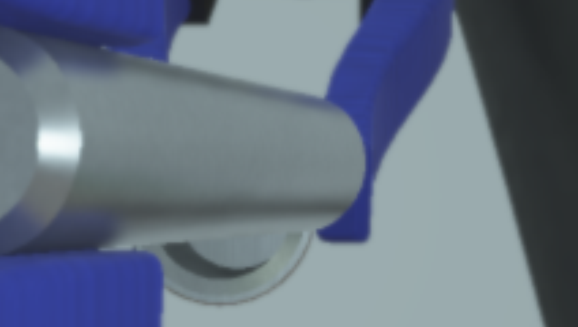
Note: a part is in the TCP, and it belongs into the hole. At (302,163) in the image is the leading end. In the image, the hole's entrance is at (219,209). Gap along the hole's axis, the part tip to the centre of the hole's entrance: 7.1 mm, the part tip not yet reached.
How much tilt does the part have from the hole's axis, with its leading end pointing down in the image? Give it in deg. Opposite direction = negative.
0
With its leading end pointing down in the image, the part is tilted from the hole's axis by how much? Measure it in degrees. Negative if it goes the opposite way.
0
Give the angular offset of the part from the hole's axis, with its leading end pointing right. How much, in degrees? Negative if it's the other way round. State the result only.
16
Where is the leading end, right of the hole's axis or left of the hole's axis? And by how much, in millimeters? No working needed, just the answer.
10 mm right
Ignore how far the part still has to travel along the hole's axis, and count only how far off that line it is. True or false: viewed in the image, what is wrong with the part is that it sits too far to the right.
True
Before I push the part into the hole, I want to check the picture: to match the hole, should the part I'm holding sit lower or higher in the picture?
lower
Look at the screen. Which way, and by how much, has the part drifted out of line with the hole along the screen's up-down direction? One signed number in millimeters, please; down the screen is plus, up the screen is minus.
-6 mm
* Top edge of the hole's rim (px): (219,138)
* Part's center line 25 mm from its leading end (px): (231,158)
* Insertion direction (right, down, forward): [0.11, 0.01, 0.99]
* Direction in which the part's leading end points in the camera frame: [0.38, 0.00, 0.93]
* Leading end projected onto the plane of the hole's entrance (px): (303,165)
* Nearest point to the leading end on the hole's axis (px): (215,209)
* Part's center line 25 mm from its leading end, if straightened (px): (298,156)
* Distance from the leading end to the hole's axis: 12 mm
